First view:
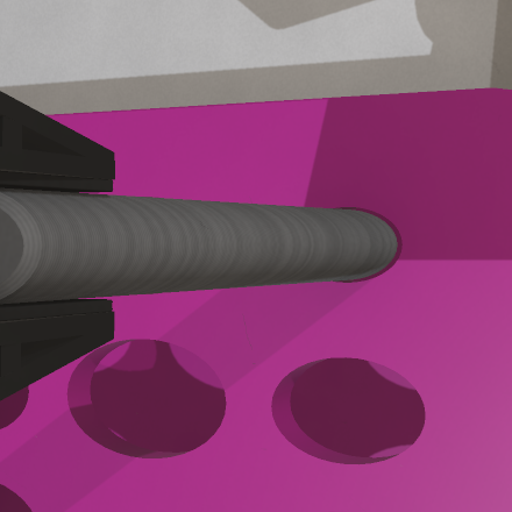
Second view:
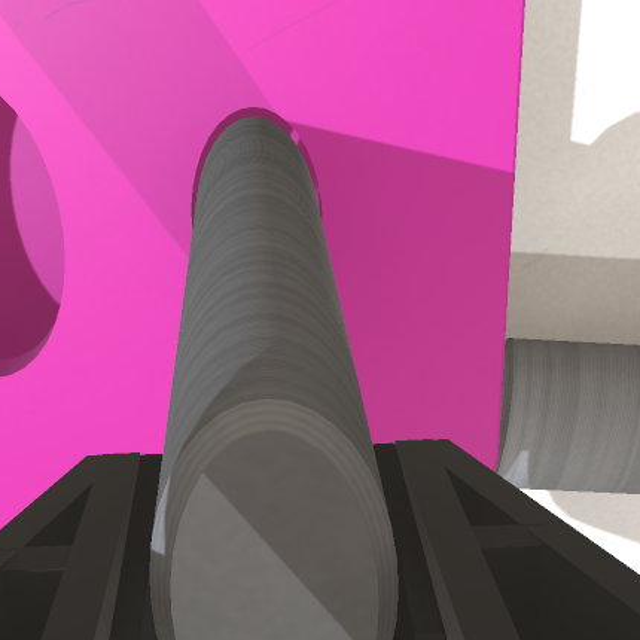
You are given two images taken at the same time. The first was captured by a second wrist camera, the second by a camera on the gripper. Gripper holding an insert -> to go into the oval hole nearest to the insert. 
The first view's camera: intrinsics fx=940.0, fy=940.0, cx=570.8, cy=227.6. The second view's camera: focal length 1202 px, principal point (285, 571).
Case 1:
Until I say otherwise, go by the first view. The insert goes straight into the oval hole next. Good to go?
Yes. It's lined up and straight, so push it straight in.
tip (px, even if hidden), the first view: (346, 244)
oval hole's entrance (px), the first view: (346, 244)
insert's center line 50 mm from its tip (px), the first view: (160, 245)
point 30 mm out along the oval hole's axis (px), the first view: (247, 244)
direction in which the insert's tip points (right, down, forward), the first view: [0.32, 0.01, 0.95]
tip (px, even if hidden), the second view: (257, 223)
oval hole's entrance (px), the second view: (257, 221)
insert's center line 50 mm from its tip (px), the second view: (265, 388)
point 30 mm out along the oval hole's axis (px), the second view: (261, 304)
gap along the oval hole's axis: 0.2 mm
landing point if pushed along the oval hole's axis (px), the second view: (257, 223)
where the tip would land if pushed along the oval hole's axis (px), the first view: (347, 244)
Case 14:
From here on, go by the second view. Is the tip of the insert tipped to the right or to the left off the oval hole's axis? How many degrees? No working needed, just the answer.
0°
